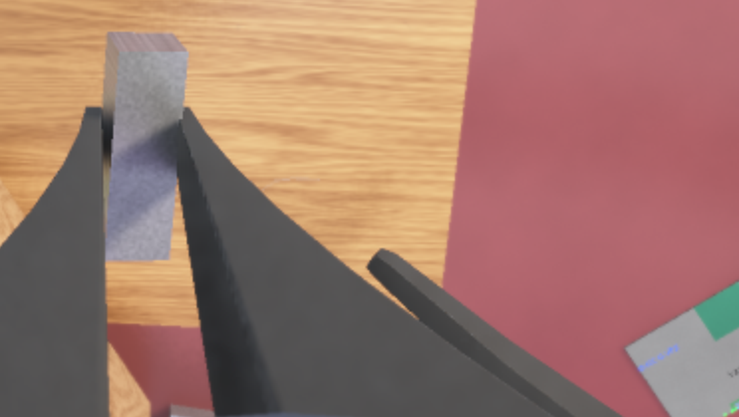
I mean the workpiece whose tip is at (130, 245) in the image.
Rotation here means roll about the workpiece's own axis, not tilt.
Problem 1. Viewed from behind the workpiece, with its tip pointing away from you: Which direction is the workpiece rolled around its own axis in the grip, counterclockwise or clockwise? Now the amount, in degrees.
counterclockwise, 9°
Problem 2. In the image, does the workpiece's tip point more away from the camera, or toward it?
away
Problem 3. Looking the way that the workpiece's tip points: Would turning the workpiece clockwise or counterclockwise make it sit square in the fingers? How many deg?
clockwise, 9°
